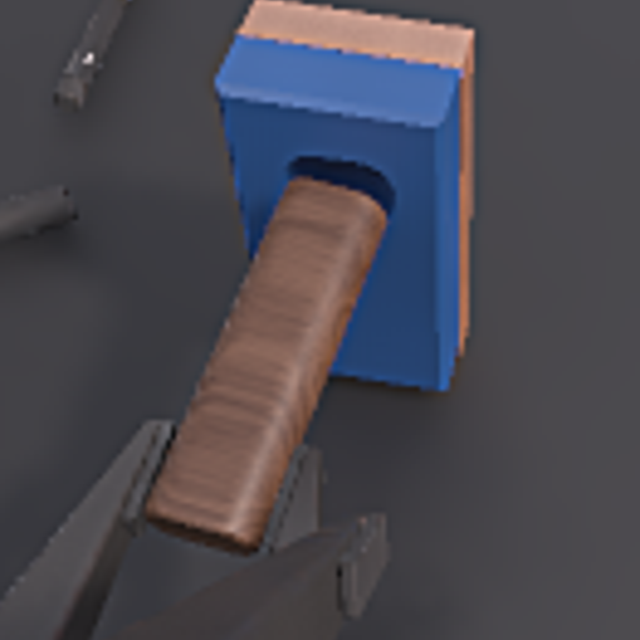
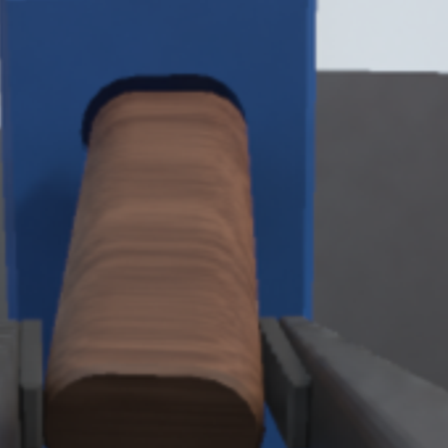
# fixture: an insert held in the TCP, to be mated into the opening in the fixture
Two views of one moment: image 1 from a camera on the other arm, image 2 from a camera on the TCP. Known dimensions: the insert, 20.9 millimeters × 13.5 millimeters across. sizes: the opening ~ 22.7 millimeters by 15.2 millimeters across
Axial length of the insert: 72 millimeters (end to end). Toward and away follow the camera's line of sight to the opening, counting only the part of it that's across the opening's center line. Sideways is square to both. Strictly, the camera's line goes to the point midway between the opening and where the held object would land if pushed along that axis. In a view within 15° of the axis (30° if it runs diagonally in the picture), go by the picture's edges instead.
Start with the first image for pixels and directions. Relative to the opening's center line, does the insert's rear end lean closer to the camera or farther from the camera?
Farther
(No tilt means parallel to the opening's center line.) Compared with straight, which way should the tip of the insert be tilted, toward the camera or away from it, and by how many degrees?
Away from the camera, 15°
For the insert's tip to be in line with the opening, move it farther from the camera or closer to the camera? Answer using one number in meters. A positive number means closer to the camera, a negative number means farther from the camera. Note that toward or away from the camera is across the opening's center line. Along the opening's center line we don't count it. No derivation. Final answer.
0.0003
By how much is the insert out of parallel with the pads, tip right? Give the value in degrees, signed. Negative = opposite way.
6
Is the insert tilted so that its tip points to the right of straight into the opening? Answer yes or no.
yes
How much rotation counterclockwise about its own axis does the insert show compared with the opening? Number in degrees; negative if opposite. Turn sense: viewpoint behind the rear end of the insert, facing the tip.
-1
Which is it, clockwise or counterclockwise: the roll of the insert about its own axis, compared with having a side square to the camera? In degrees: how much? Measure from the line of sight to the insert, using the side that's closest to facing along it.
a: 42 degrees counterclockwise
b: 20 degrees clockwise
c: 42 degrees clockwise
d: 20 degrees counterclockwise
d
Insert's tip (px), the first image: (337, 203)
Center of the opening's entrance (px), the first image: (339, 189)
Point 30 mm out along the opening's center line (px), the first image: (298, 299)
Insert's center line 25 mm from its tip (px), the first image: (293, 310)
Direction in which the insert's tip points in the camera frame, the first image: [0.27, -0.89, 0.36]
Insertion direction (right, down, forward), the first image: [0.15, -0.81, 0.57]
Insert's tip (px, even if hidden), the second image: (168, 137)
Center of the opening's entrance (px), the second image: (163, 130)
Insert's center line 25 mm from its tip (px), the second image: (163, 215)
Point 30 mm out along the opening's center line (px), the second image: (185, 167)
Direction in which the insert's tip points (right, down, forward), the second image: [0.14, -0.46, 0.88]
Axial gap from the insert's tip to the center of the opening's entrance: 0.0034 m
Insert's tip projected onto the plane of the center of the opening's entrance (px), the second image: (166, 133)
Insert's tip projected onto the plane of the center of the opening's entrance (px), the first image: (342, 191)
